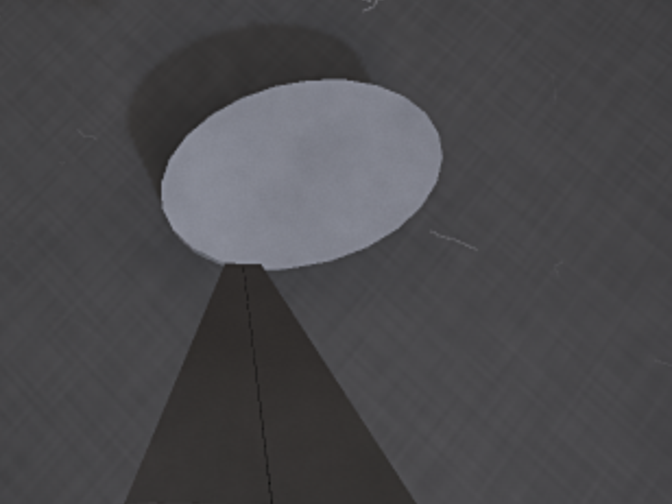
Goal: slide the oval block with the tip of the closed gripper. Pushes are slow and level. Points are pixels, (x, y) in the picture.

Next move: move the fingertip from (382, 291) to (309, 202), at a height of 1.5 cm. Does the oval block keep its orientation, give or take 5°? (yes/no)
yes

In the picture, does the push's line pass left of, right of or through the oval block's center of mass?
Through it

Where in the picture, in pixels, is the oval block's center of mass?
(295, 178)

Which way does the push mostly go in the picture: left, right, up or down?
up
